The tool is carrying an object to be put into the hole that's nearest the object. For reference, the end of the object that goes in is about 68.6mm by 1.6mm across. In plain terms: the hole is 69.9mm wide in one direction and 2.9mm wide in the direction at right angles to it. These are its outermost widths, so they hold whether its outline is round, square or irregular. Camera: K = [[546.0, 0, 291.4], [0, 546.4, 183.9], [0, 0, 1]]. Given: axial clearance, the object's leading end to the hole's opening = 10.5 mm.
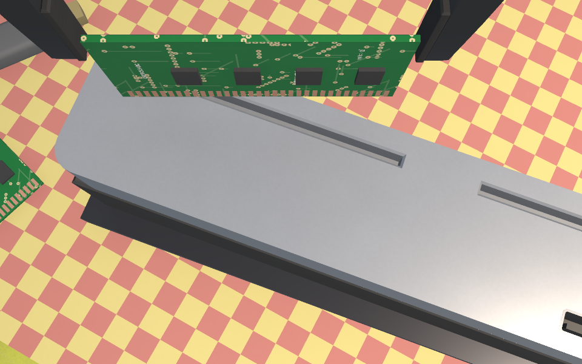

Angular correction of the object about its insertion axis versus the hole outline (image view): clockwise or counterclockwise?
clockwise
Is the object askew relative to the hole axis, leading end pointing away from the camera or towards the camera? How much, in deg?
1° away
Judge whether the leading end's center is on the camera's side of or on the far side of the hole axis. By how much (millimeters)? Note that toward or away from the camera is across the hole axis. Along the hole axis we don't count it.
2.8 mm to the far side
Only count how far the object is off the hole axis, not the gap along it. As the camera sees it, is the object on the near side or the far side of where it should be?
the far side
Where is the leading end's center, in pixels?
[258, 93]
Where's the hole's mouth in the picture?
[280, 117]
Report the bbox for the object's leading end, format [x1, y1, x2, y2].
[128, 90, 387, 97]
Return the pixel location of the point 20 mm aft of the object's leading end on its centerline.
[253, 59]
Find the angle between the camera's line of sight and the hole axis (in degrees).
20
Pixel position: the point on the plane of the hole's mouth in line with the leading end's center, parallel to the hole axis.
[259, 108]
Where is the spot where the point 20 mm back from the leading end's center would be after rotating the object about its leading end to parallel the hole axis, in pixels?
[254, 57]
